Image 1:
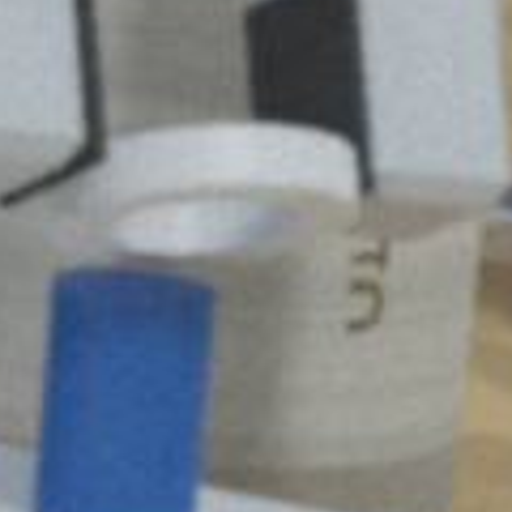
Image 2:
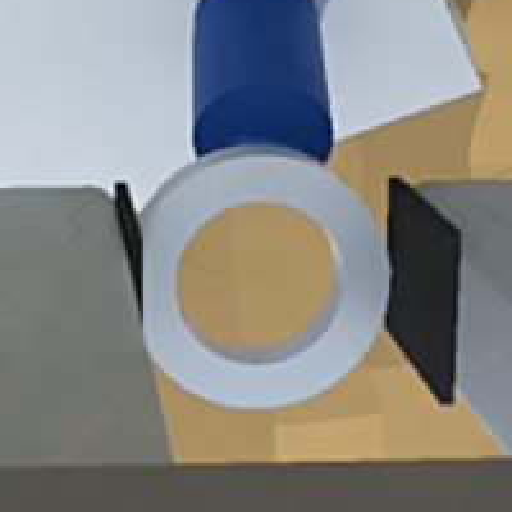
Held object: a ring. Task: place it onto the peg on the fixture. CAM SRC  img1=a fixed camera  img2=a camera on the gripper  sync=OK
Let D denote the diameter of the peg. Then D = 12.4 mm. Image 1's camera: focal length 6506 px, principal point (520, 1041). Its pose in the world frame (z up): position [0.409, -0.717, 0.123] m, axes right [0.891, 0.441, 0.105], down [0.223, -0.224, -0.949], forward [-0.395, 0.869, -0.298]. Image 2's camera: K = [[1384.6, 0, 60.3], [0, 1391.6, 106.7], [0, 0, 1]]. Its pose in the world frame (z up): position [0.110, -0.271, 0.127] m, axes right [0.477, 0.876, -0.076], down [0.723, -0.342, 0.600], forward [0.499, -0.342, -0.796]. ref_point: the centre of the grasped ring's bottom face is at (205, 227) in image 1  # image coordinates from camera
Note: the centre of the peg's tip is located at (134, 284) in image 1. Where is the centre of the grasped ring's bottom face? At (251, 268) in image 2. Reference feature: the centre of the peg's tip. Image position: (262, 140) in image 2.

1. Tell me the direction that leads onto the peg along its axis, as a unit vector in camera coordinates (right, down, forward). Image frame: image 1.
[-0.11, 0.95, 0.30]
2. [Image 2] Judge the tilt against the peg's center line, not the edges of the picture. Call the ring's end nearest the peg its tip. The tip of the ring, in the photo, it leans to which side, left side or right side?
left
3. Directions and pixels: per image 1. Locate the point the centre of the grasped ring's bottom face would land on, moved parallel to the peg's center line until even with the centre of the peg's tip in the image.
(197, 312)
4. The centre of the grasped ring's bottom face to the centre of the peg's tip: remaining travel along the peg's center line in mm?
6 mm
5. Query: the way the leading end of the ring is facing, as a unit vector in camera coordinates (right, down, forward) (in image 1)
[0.09, 0.99, -0.12]
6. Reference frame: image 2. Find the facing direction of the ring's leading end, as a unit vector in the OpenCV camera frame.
[-0.02, -0.19, 0.98]
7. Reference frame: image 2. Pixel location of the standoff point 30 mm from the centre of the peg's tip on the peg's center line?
(279, 403)
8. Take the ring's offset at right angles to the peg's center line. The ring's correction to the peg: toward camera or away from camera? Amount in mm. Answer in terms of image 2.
Toward camera, 9 mm.
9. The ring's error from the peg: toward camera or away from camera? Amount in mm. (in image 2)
Away from camera, 9 mm.
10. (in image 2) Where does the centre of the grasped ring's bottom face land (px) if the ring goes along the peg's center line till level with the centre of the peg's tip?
(249, 220)
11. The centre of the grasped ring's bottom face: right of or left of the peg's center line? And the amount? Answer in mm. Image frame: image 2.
Left, 2 mm
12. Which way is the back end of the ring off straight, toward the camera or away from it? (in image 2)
Toward the camera, by 26°.
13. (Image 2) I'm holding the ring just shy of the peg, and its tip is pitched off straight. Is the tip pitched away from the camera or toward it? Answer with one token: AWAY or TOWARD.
AWAY
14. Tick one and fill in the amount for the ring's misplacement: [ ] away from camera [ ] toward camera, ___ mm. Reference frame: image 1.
Toward camera, 8 mm
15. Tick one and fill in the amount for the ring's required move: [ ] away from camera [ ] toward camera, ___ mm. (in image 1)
Away from camera, 8 mm
